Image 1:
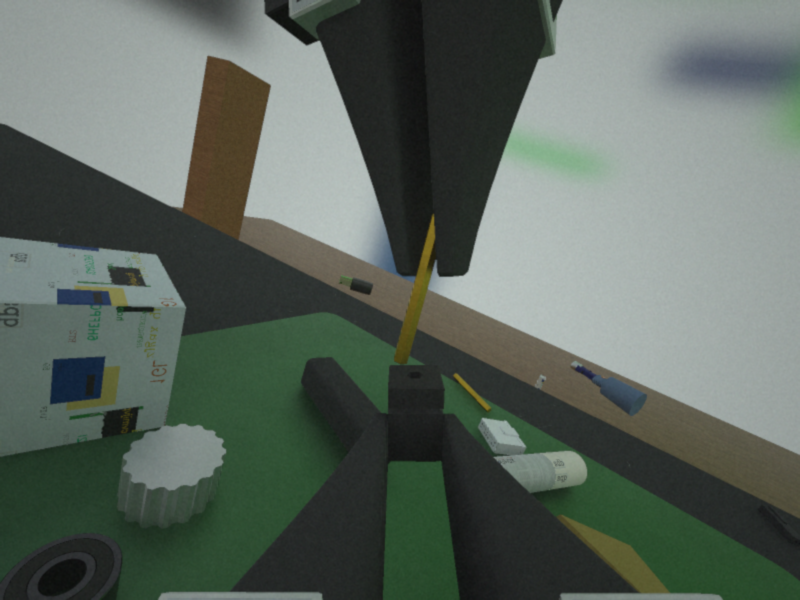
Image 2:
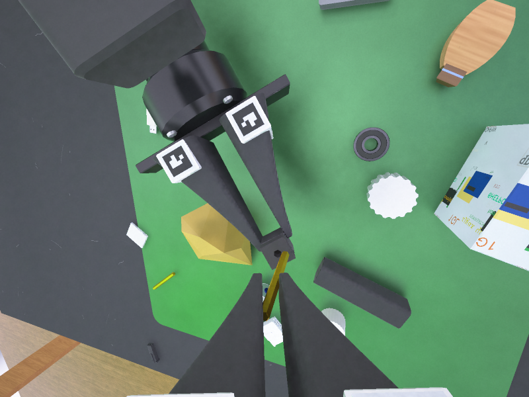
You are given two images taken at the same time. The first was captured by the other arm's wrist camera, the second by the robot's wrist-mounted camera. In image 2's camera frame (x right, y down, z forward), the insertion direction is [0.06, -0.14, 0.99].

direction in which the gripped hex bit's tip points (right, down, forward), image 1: [-0.25, 0.95, 0.21]
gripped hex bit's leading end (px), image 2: (285, 254)
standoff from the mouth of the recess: 3.7 mm
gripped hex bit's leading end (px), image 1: (400, 361)
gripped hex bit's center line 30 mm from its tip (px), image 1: (428, 258)

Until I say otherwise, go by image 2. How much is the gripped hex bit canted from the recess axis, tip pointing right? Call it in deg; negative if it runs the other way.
+12

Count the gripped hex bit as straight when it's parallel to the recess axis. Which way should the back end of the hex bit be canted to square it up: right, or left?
It should be canted right.
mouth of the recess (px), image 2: (277, 253)
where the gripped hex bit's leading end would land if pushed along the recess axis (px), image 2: (285, 251)
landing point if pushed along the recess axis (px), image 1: (399, 373)
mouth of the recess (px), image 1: (415, 375)
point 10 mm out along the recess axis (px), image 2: (277, 261)
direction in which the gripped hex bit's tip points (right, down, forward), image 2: [0.26, -0.27, 0.93]
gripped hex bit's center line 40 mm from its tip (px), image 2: (267, 306)
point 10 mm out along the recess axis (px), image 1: (415, 341)

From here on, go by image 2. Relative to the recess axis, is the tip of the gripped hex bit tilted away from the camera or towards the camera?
towards
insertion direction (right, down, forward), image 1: [-0.01, 0.97, 0.24]
